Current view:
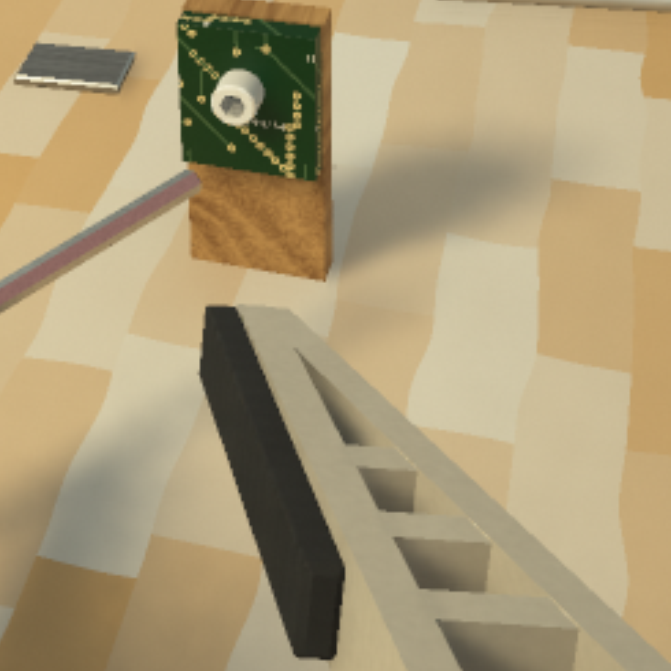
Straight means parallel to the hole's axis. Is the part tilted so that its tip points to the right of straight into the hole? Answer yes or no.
yes
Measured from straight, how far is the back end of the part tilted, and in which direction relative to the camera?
21°, away from the camera
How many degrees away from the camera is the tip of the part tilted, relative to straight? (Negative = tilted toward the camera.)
-21°
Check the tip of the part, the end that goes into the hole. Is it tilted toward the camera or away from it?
Toward the camera
